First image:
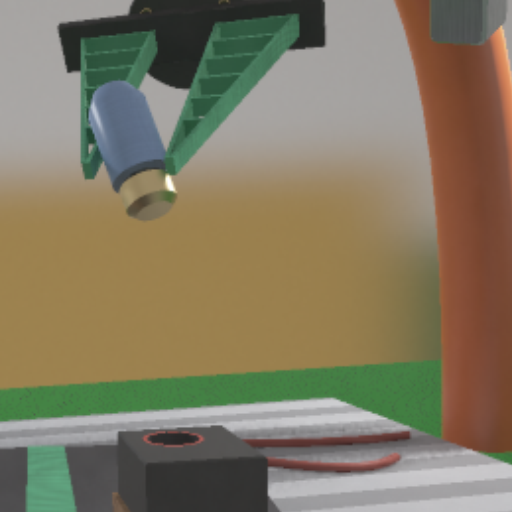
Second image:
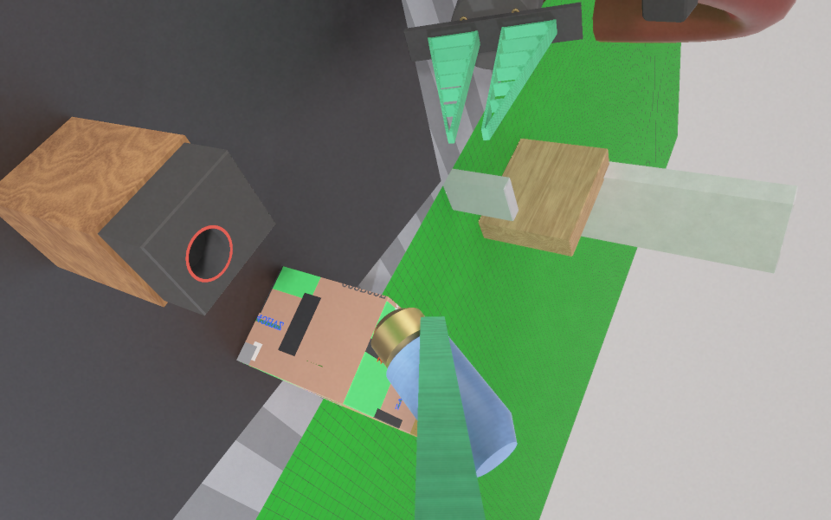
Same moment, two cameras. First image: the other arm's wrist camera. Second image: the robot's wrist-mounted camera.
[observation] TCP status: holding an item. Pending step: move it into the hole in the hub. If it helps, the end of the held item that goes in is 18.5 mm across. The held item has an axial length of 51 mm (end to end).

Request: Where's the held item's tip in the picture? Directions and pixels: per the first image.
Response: [154, 211]

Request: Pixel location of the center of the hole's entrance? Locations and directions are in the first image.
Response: [173, 438]

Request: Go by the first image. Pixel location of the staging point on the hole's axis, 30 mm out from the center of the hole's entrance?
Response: [171, 355]

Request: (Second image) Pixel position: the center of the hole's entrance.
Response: [210, 253]

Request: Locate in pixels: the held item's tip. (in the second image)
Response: [391, 323]

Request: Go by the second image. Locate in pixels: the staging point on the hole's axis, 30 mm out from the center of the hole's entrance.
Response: [269, 271]

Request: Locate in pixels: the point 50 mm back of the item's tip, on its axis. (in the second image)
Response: [493, 456]

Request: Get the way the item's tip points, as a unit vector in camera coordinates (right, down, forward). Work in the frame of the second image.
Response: [-0.56, -0.65, 0.51]

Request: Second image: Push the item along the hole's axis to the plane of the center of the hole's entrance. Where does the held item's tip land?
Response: [212, 266]

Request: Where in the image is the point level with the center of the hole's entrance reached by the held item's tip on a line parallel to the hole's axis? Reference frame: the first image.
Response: [158, 437]

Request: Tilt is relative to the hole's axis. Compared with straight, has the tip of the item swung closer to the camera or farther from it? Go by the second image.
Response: farther

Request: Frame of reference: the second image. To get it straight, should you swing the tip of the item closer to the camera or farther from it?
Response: closer

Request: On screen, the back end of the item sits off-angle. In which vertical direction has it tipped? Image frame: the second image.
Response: Down

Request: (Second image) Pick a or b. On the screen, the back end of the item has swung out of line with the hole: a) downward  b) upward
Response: a

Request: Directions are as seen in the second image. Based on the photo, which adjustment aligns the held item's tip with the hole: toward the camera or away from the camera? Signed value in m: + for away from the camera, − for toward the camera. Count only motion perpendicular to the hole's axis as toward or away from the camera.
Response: -0.003

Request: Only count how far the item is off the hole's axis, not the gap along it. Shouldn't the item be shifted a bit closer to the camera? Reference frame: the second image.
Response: Yes

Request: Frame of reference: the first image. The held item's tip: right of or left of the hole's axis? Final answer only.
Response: Left

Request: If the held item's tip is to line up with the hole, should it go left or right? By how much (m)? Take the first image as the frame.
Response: Right, 0.005 m
